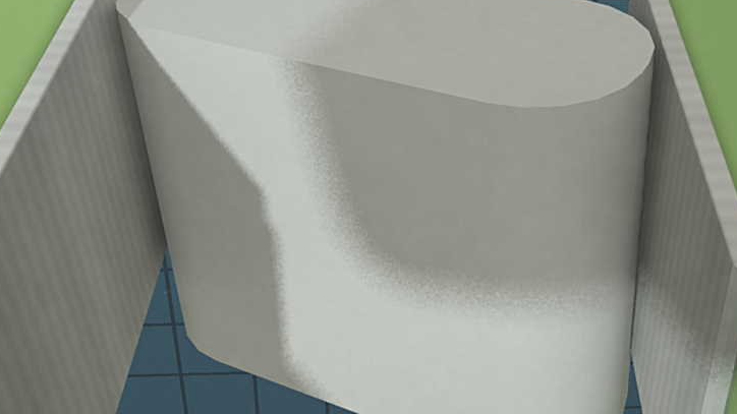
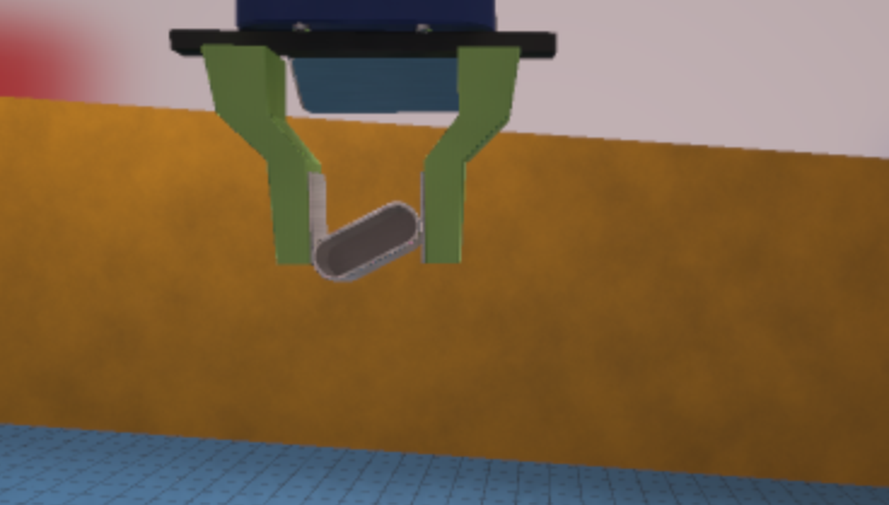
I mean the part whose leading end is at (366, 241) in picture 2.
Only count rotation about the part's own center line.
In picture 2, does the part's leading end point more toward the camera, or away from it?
Toward

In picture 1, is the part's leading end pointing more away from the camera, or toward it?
Away

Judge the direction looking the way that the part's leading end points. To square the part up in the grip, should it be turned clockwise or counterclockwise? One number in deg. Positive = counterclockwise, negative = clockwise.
+27

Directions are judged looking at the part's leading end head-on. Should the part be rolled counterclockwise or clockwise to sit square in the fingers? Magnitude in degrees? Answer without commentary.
Clockwise, 27°
